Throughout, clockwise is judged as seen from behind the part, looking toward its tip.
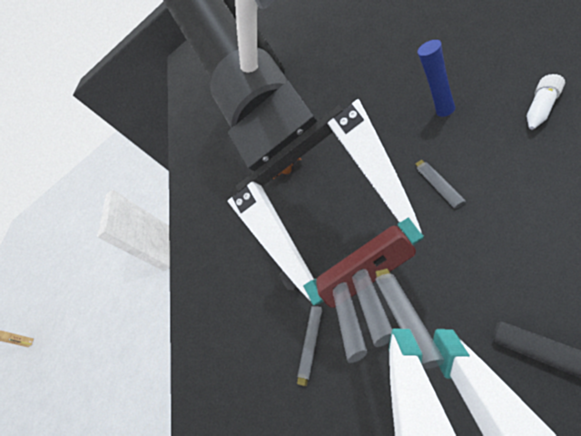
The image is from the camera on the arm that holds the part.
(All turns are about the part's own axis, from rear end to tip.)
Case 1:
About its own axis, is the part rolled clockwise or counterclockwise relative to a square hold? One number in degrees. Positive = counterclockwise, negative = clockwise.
14
